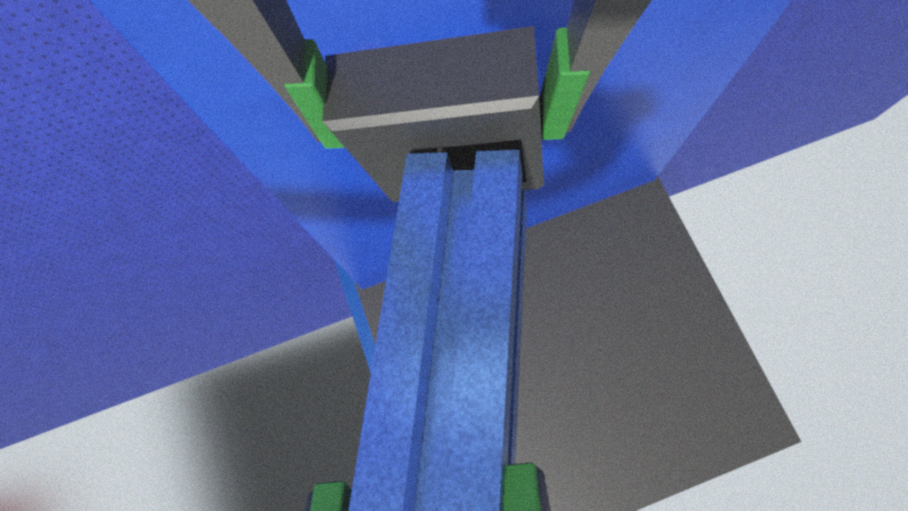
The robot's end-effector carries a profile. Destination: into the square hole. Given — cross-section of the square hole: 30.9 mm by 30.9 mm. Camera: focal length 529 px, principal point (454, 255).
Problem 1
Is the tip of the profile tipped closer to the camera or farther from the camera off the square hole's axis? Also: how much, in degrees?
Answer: farther, 10°

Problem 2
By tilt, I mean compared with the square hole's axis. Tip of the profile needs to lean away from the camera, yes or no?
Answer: No

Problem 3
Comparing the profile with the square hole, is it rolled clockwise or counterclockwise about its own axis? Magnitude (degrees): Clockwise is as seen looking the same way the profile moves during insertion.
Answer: counterclockwise, 1°

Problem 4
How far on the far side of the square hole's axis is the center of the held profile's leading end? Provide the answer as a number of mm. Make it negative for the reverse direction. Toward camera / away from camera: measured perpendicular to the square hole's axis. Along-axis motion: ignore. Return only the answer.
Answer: -6

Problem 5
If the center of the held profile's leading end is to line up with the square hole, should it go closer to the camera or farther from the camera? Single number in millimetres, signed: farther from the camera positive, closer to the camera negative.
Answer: 6

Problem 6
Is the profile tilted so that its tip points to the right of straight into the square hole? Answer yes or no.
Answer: yes

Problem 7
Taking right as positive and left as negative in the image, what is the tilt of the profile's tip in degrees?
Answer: 6°
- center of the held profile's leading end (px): (470, 183)
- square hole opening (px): (472, 168)
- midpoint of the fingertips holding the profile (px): (428, 484)
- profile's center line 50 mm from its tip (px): (453, 354)
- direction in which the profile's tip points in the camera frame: [0.10, -0.90, 0.42]

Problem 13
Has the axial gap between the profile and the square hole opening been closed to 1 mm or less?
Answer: no
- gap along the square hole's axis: 7 mm
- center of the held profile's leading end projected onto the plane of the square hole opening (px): (470, 160)
